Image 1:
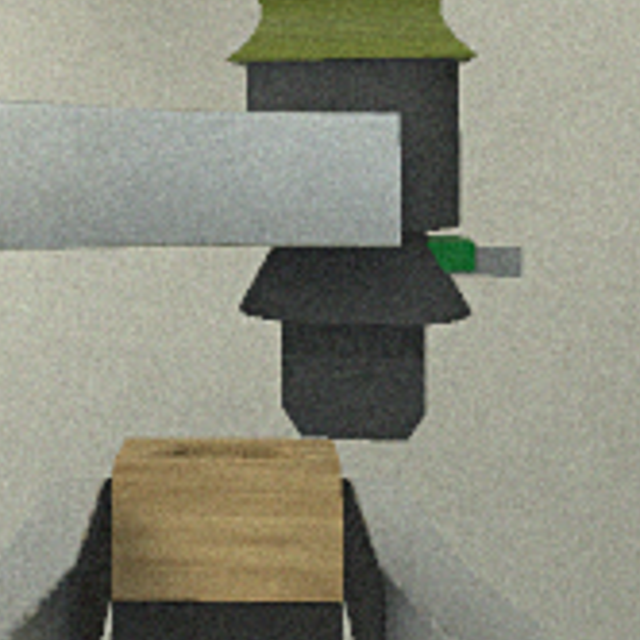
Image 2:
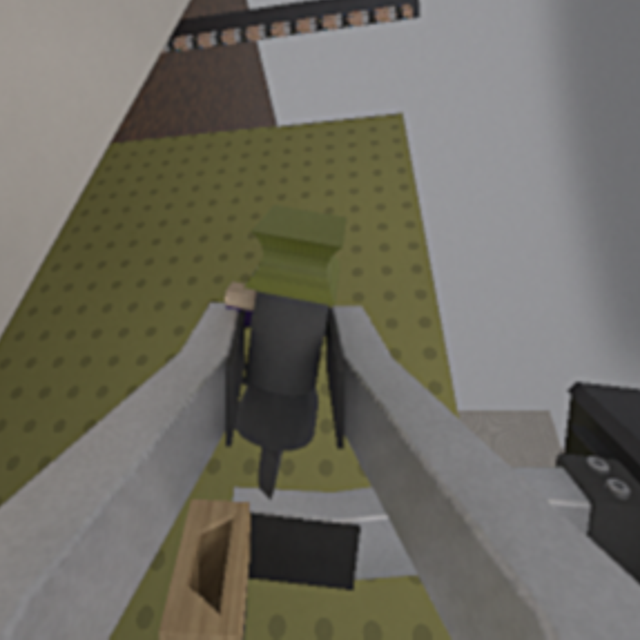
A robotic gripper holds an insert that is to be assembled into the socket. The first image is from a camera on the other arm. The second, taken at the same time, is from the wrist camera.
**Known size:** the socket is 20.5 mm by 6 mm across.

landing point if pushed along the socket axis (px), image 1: (354, 473)
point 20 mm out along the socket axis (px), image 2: (215, 449)
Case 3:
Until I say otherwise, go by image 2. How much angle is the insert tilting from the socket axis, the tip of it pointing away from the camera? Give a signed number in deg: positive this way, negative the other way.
1
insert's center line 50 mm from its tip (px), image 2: (300, 246)
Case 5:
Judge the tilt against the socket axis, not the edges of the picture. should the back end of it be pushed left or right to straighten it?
left
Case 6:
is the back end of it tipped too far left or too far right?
right
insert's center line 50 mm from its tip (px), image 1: (350, 11)
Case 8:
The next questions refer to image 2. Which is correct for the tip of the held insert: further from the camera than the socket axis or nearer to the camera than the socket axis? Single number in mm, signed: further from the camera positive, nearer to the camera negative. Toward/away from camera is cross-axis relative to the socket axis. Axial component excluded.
15
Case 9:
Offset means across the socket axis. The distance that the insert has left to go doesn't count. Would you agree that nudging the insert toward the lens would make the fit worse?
No
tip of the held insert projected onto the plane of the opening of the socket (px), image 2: (268, 499)
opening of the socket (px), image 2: (211, 557)
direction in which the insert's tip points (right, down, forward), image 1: [0.01, 1.00, 0.02]
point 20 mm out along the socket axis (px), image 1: (228, 293)
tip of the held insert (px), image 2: (268, 478)
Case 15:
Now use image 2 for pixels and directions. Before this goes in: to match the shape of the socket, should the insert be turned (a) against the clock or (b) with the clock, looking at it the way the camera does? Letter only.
a
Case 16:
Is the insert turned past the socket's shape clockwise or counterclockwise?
clockwise
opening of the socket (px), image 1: (228, 450)
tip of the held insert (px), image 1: (354, 435)
